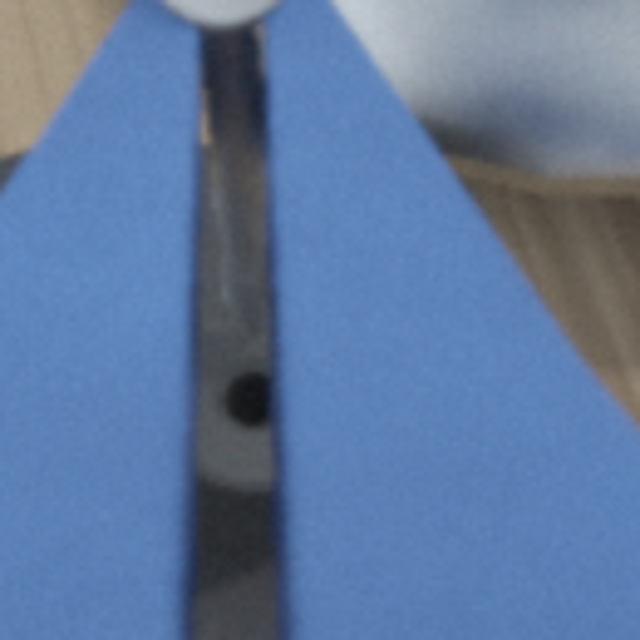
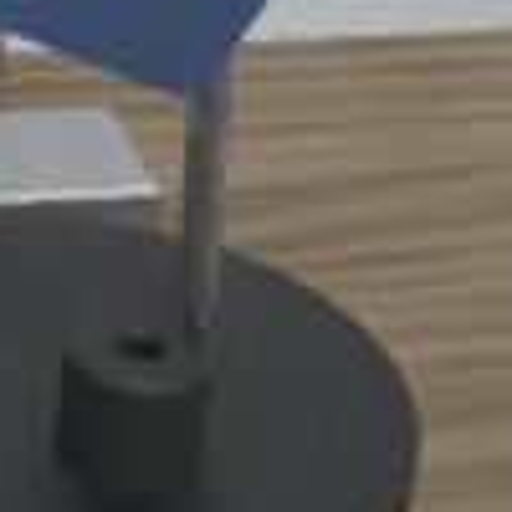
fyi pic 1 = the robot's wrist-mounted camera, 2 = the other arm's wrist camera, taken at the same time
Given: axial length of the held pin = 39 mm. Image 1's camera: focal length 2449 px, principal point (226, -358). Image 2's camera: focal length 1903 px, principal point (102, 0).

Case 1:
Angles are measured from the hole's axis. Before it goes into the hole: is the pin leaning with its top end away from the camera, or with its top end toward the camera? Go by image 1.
toward
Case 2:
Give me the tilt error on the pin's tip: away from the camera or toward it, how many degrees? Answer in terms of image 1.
Away from the camera, 2°
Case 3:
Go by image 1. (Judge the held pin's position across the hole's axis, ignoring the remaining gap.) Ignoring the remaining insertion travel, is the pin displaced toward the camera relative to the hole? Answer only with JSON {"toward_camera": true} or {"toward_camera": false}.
{"toward_camera": false}
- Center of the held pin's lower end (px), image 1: (254, 331)
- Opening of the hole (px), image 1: (253, 394)
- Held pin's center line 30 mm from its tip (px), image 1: (230, 63)
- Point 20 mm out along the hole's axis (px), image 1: (254, 215)
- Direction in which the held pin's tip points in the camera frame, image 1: [0.05, 0.67, 0.75]
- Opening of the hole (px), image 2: (140, 344)
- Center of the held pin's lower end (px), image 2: (192, 345)
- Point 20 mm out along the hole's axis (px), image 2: (165, 107)
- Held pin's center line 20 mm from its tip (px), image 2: (209, 103)
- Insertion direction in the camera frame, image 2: [-0.08, 0.92, 0.39]
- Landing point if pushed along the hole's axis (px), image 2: (192, 347)
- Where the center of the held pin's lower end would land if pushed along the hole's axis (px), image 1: (254, 333)
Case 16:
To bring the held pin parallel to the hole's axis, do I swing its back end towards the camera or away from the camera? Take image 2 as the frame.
Towards
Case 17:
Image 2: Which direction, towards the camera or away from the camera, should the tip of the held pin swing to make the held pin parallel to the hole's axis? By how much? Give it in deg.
Away, 2°
